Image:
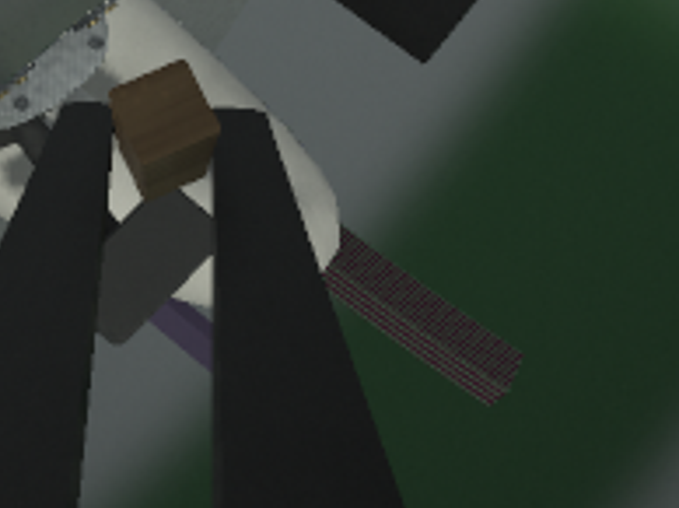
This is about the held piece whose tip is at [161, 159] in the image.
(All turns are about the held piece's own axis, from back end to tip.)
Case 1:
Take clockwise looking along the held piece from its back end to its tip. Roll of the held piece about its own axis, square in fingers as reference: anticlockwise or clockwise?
anticlockwise
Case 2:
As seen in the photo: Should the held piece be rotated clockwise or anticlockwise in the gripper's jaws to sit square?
clockwise
